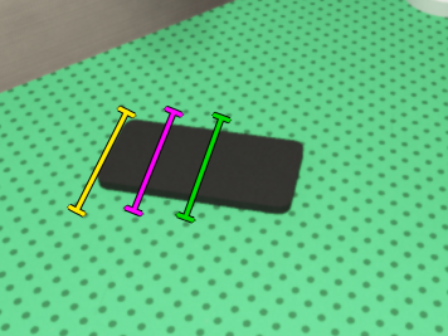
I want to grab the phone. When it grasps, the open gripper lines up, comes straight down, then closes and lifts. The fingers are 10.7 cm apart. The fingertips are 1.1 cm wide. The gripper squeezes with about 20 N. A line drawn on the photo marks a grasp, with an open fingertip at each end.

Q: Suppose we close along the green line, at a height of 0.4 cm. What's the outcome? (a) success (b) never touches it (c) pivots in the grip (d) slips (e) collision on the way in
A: a
